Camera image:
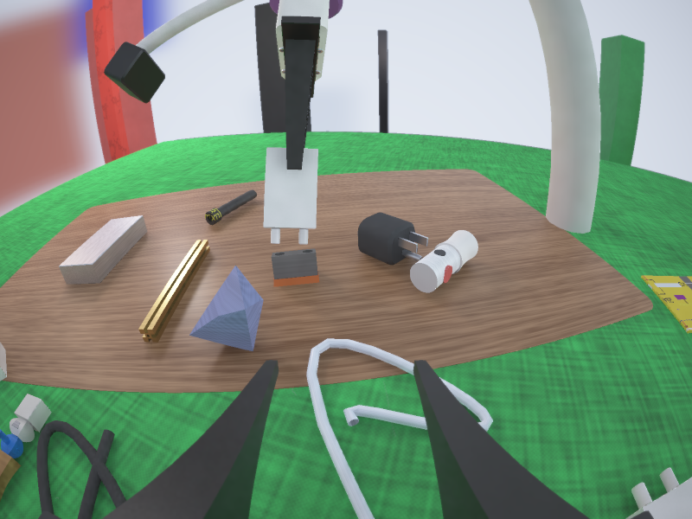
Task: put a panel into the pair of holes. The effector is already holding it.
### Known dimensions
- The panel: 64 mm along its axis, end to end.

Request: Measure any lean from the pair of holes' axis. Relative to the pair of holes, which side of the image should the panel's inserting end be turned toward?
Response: Right
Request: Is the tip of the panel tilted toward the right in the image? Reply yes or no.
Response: no
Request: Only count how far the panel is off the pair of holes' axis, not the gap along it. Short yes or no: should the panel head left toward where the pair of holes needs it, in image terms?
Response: No
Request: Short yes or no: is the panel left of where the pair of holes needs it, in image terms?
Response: Yes
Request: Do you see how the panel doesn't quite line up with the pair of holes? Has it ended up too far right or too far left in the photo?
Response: It's ended up too far left.
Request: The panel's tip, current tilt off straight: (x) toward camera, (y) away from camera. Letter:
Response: x
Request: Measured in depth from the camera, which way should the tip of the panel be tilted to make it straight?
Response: Away from the camera
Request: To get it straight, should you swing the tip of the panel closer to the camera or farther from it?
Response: farther
